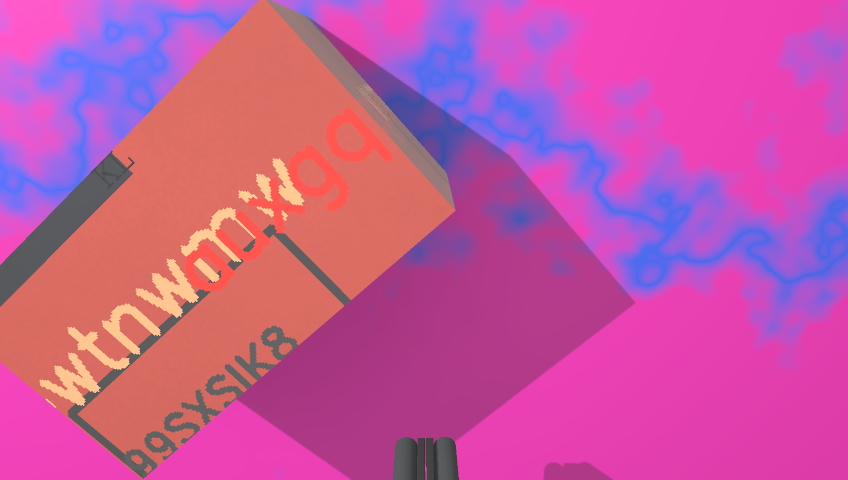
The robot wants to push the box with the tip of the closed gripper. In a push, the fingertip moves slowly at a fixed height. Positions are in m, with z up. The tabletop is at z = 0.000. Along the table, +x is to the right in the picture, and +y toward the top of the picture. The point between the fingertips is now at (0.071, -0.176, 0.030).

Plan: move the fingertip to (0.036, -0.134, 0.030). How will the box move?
It slides along with almost no turn.

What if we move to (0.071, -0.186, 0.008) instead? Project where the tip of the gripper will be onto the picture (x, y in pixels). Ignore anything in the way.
(425, 451)
